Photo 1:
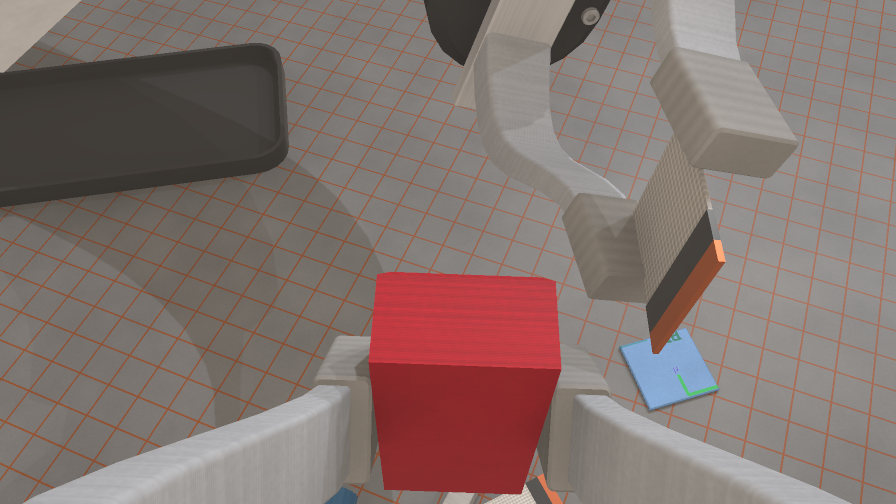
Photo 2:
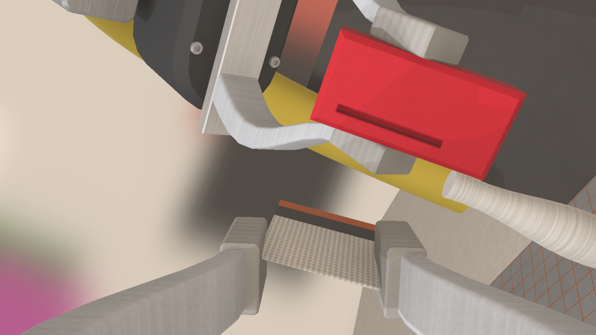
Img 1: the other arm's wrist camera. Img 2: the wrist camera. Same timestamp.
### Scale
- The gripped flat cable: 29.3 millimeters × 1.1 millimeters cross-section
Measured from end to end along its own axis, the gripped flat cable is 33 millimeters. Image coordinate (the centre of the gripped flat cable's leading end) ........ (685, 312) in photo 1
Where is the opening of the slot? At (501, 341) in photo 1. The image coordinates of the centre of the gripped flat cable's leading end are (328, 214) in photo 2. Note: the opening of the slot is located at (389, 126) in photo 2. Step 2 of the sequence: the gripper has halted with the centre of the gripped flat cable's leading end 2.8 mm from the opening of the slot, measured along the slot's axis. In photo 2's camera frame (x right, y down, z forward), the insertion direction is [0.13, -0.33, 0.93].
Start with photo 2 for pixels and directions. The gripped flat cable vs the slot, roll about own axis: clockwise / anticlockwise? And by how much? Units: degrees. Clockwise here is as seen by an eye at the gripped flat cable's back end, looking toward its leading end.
Anticlockwise, 5 deg
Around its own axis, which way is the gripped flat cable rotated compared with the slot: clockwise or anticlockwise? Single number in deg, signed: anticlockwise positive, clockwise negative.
+5
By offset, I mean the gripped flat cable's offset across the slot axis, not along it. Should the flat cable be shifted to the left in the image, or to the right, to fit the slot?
It should be shifted to the right.
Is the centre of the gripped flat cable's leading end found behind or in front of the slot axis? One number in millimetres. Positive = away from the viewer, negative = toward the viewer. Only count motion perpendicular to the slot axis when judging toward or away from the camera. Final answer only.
+26.4
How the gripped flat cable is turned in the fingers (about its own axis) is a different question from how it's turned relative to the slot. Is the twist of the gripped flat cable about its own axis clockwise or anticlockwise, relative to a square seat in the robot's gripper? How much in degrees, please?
Clockwise, 12 deg
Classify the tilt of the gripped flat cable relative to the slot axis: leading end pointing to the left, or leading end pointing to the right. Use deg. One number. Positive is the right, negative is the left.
0
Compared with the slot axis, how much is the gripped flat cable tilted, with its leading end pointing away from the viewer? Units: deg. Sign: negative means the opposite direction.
0
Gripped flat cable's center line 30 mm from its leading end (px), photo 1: (660, 175)
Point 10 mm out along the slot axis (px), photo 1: (500, 291)
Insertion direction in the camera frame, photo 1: [-0.03, 0.81, -0.58]
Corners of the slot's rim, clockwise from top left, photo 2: (338, 104), (444, 141), (440, 148), (336, 111)
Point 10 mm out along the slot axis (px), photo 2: (391, 136)
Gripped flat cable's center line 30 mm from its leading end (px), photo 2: (319, 267)
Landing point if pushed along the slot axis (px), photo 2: (329, 210)
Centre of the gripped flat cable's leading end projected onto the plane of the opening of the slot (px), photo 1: (688, 326)
